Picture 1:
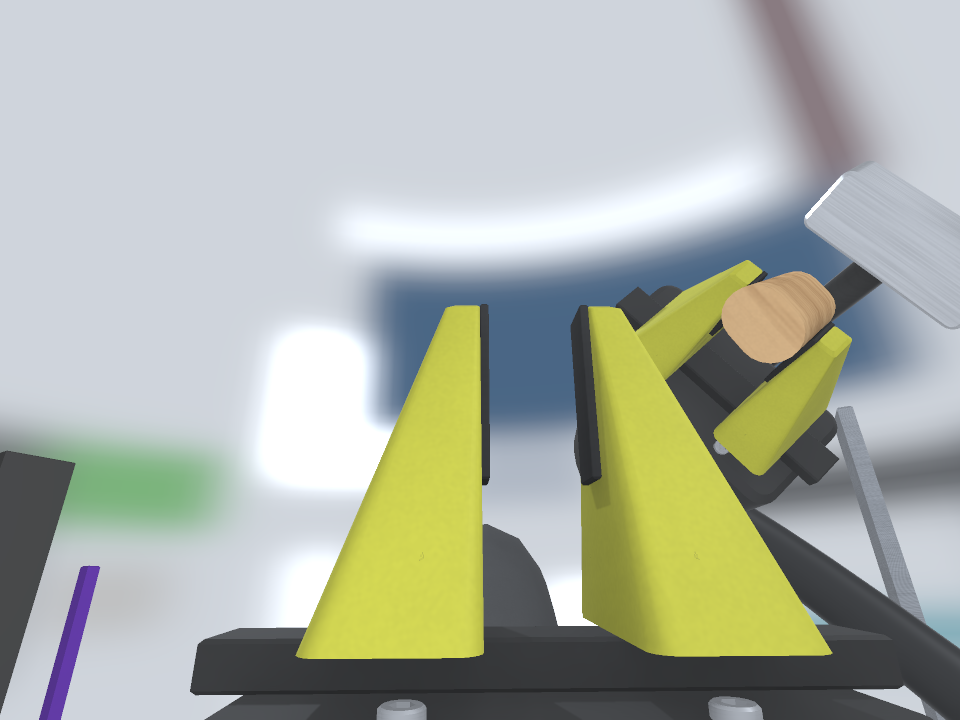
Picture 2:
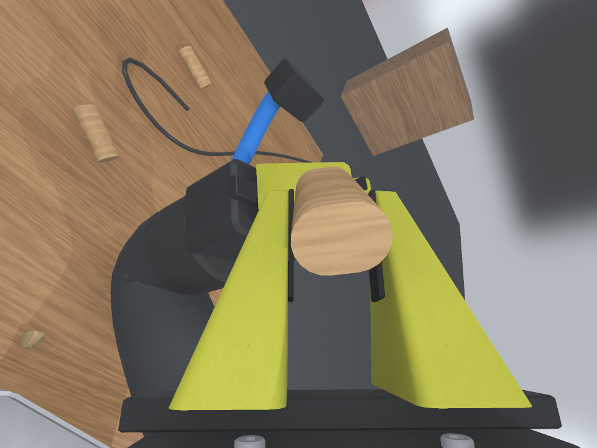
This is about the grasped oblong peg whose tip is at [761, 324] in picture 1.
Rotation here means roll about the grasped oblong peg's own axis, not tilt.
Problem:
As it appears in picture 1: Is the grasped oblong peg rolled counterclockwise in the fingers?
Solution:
No
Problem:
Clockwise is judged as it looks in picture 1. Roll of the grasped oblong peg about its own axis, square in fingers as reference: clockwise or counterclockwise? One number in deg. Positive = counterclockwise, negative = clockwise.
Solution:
-8
